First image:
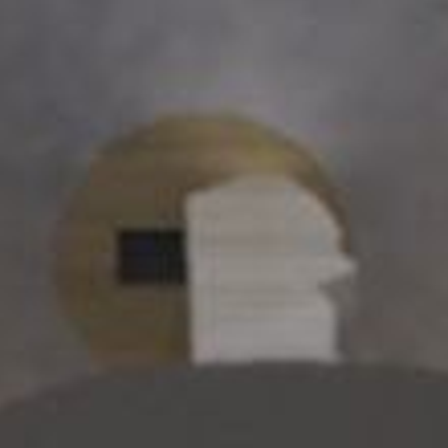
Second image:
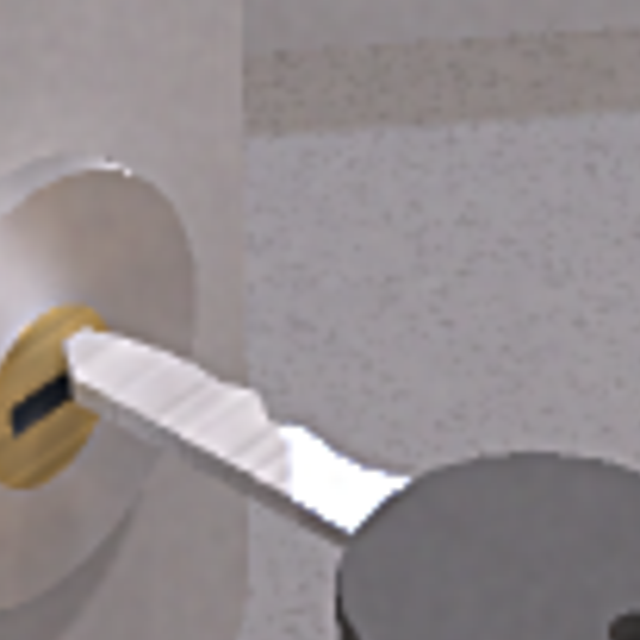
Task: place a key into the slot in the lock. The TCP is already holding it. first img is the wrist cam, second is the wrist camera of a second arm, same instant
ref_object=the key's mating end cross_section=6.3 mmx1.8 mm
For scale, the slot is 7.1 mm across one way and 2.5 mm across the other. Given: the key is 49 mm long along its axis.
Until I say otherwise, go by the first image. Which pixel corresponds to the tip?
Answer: (264, 199)
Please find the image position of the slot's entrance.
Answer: (202, 257)
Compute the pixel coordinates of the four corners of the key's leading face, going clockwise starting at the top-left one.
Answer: (241, 177), (287, 178), (287, 220), (240, 220)
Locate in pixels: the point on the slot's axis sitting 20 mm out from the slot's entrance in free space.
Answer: (219, 392)
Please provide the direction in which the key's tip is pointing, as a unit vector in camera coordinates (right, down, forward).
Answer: [0.01, -0.32, 0.95]
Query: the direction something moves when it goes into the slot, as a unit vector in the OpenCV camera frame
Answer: [0.00, -0.28, 0.96]
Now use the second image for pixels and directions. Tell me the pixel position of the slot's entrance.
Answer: (47, 398)
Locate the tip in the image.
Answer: (74, 347)
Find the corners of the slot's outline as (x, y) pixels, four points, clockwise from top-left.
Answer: (8, 407), (83, 355), (85, 388), (11, 440)
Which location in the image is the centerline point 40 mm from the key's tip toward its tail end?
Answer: (579, 620)
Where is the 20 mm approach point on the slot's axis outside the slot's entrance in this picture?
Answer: (287, 516)
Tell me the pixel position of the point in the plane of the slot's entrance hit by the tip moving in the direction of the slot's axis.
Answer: (71, 346)
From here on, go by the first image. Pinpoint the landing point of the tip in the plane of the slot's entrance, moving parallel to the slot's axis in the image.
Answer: (263, 198)
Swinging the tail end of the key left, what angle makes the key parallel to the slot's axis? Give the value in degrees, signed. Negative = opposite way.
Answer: -1
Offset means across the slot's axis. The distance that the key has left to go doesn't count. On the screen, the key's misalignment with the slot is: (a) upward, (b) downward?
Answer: (a) upward
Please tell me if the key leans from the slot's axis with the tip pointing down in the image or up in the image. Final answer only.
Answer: up
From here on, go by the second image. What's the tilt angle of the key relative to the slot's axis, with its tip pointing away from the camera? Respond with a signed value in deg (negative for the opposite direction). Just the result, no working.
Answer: -1
